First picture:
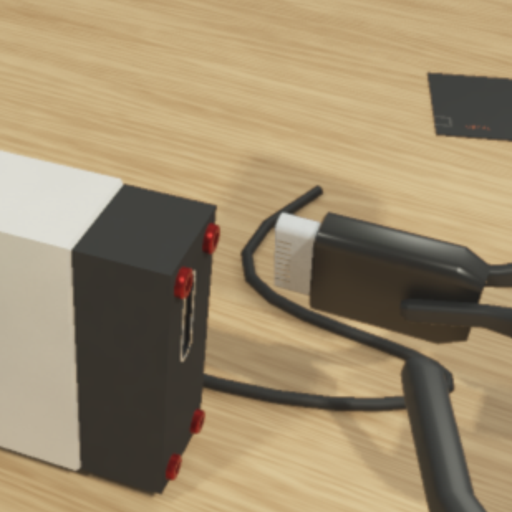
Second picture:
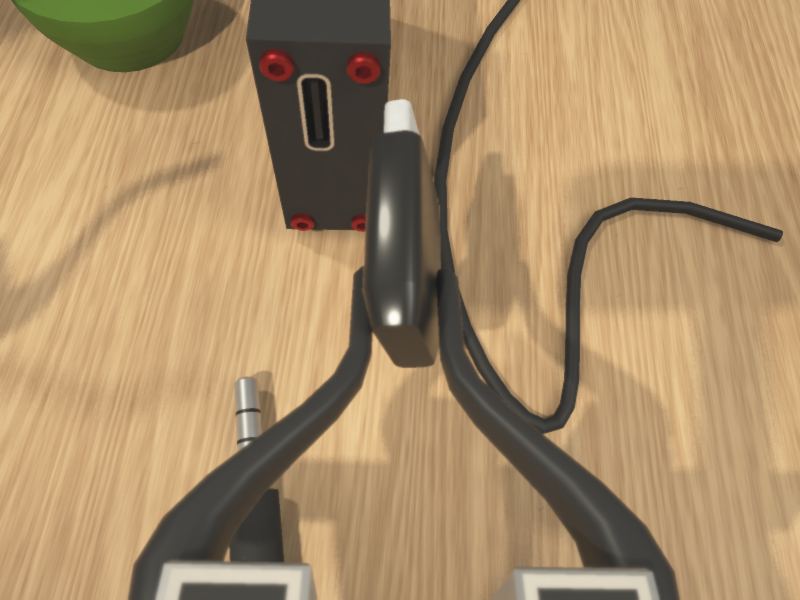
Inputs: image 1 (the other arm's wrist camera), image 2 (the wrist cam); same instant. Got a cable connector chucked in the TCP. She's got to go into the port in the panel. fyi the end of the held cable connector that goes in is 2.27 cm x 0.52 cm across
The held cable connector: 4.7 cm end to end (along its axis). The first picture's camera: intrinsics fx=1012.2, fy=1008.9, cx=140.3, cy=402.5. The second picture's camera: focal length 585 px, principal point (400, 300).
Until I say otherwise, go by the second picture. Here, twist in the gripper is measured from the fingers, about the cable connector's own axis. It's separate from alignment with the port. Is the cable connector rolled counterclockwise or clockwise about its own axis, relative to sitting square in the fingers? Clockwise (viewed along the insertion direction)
counterclockwise
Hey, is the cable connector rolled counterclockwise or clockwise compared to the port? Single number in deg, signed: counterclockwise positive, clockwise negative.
15
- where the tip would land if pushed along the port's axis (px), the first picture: (219, 236)
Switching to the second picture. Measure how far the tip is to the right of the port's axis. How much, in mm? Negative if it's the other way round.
20.0
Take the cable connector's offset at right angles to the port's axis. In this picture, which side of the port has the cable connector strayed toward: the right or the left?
It has strayed toward the right.
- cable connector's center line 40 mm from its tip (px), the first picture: (448, 296)
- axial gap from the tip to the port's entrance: 14.5 mm
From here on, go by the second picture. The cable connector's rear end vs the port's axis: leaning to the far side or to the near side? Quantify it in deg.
0°
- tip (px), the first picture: (277, 250)
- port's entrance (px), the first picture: (187, 317)
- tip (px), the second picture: (407, 138)
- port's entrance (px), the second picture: (316, 115)
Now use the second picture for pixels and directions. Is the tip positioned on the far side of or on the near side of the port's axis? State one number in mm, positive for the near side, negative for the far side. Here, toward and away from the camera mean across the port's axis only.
9.8
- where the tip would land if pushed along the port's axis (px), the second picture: (406, 86)
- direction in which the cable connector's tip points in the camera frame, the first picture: [-0.91, -0.30, 0.29]
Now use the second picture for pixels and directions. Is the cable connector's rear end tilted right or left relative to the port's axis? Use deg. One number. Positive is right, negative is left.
-2
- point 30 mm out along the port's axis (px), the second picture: (311, 225)
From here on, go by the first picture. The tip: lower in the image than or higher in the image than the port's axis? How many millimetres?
higher, 20.0 mm
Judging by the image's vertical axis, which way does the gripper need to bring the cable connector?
Down
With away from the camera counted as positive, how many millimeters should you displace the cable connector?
-9.8 mm
